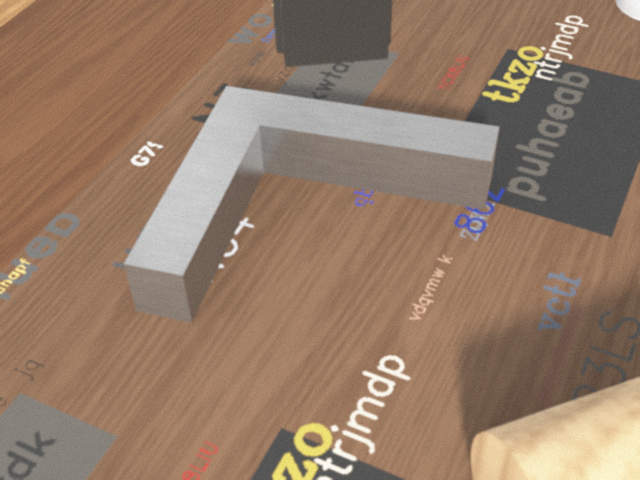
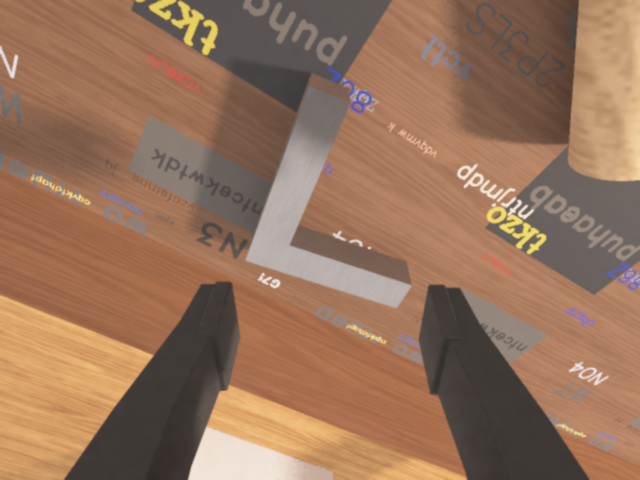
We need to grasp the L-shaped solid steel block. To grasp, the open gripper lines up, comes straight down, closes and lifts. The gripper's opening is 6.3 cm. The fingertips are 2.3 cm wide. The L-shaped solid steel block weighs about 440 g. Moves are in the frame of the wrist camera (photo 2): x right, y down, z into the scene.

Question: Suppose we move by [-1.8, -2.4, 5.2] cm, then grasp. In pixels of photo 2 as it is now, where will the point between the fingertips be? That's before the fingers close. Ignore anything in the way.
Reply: [287, 239]

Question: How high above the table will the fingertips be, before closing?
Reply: 2.8 cm

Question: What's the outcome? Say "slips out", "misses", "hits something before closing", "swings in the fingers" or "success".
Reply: misses

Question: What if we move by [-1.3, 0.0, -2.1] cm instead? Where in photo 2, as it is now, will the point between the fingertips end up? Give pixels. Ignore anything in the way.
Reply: [287, 323]
